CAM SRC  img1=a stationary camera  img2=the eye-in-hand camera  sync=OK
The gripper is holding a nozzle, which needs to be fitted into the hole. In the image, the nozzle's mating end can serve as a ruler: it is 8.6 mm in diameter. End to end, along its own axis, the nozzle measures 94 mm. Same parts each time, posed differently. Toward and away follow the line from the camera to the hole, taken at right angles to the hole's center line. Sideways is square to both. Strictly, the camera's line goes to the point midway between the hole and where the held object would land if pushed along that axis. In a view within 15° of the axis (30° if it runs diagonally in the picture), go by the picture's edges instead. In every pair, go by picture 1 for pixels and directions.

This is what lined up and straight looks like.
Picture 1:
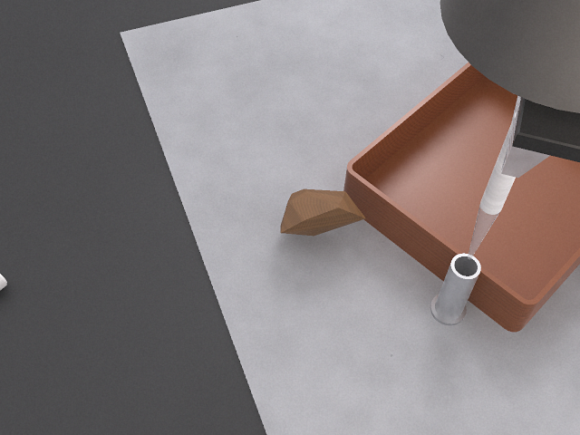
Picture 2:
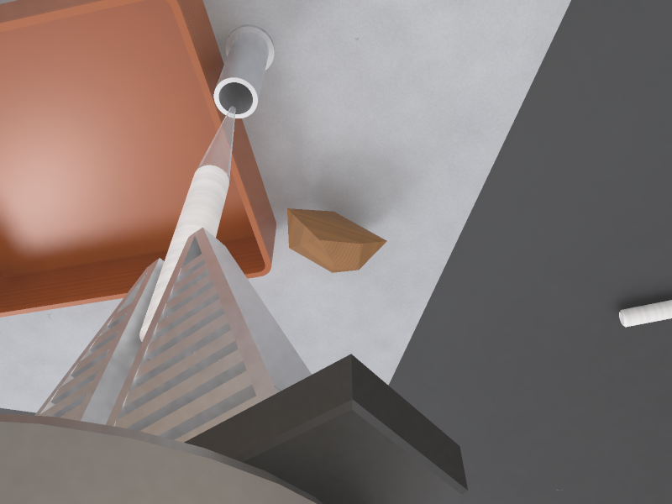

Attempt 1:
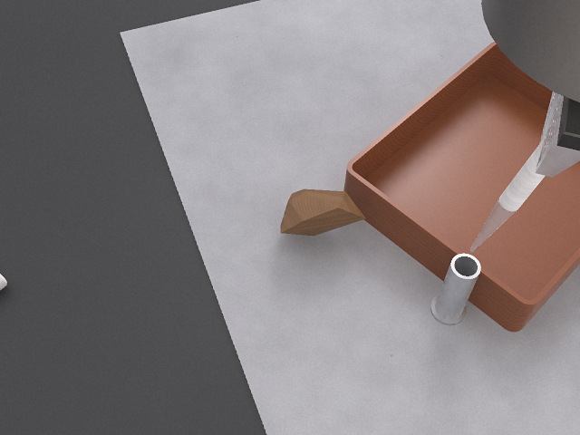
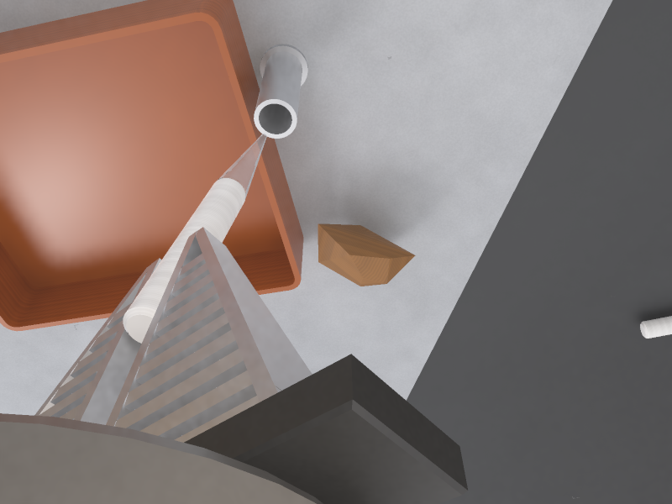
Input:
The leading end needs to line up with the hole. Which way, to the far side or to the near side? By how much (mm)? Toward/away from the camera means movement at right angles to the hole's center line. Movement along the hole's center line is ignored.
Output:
3.8 mm to the near side
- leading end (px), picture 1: (471, 251)
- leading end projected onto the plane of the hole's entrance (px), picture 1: (467, 259)
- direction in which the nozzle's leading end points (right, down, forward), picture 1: [-0.19, 0.53, 0.83]

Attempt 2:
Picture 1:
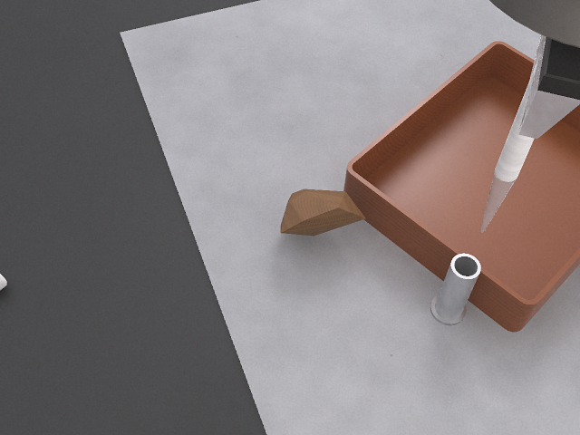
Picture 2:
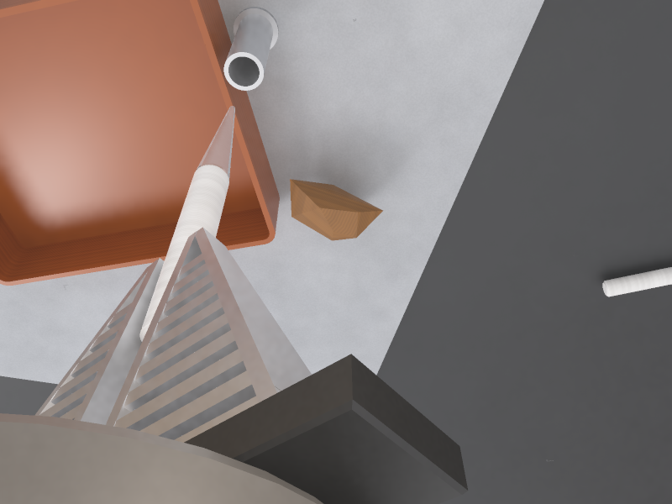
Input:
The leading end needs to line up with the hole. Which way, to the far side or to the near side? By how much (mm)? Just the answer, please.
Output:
0.5 mm to the far side
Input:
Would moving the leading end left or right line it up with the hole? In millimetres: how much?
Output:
0.7 mm left
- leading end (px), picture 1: (482, 231)
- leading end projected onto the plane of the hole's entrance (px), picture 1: (466, 267)
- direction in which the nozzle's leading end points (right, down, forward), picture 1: [-0.02, 0.57, 0.82]

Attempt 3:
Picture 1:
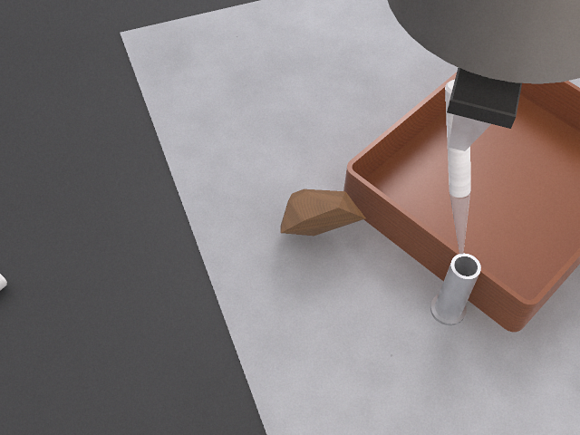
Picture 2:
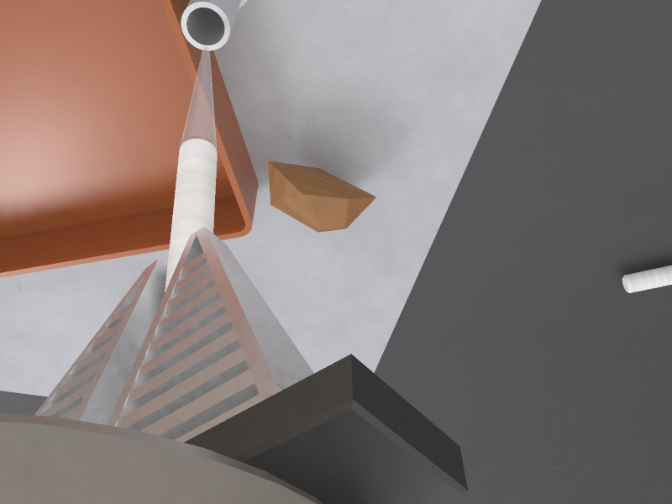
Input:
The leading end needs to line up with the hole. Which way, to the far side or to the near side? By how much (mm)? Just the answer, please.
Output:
1.8 mm to the near side
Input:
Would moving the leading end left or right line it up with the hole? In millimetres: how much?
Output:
3.9 mm right
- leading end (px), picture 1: (461, 253)
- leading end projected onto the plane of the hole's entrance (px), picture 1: (459, 259)
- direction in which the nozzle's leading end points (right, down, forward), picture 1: [0.17, 0.69, 0.70]

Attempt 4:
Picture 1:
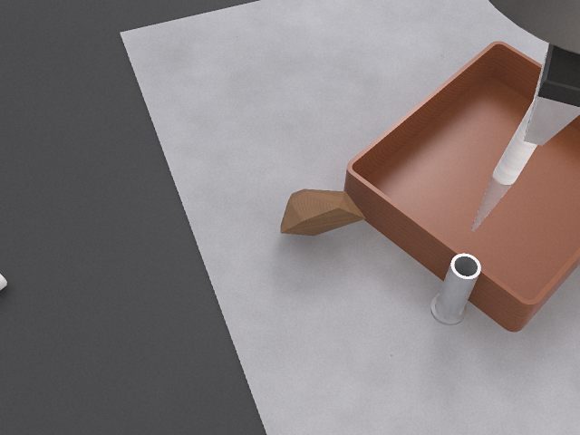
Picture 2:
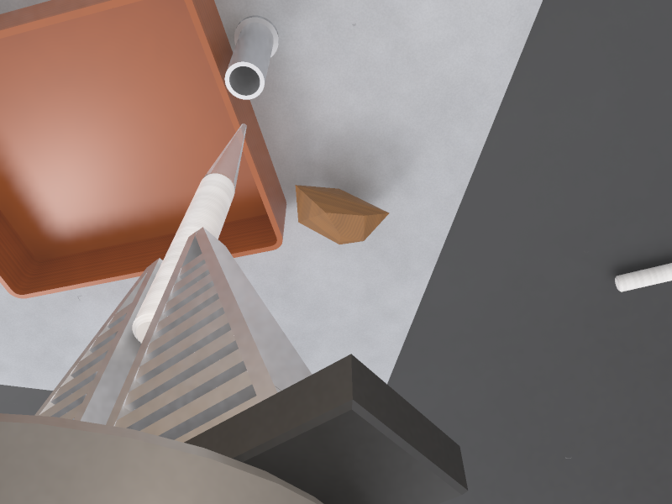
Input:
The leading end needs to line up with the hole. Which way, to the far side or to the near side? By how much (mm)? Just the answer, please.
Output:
1.7 mm to the far side
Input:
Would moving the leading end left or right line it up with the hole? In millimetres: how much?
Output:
3.1 mm right
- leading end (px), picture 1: (472, 229)
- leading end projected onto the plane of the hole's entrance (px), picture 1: (458, 266)
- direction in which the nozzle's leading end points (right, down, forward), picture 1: [-0.10, 0.53, 0.84]
